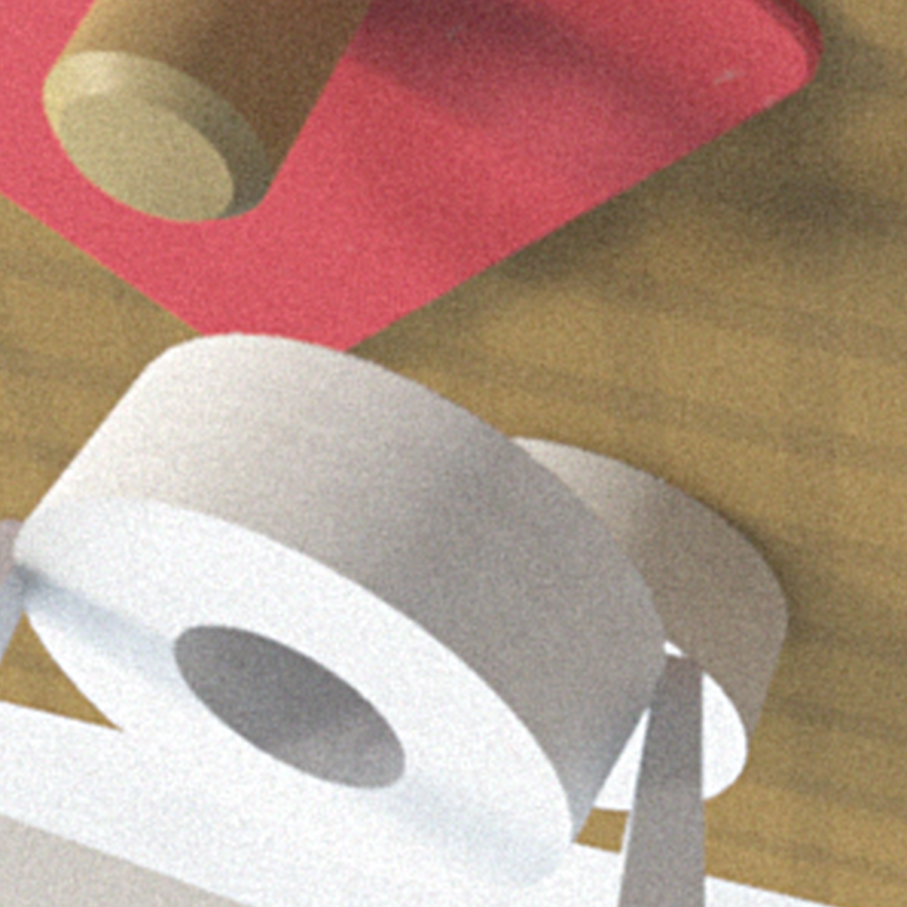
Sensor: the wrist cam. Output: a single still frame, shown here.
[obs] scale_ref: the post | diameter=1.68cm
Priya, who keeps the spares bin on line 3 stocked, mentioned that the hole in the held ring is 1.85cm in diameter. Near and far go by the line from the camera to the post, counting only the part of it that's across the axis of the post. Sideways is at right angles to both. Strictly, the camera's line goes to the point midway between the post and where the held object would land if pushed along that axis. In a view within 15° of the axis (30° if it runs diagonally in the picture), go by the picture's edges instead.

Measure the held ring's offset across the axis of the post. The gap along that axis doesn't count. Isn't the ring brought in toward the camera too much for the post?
No

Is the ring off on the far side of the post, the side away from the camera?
Yes

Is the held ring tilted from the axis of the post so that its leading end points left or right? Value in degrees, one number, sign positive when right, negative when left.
8

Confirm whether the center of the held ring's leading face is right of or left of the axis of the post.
Right

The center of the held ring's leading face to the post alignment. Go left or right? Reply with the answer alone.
Left
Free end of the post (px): (145, 159)
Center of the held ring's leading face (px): (398, 545)
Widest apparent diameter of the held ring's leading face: 601 px
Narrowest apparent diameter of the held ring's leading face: 279 px
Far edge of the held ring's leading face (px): (327, 649)
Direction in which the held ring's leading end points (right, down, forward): [0.38, -0.71, 0.59]
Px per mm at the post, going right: 14.9

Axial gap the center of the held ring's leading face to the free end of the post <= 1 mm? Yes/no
No
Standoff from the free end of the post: 12.1 mm
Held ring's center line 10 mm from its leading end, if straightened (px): (348, 657)
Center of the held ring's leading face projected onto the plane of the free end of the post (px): (456, 417)
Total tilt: 8°
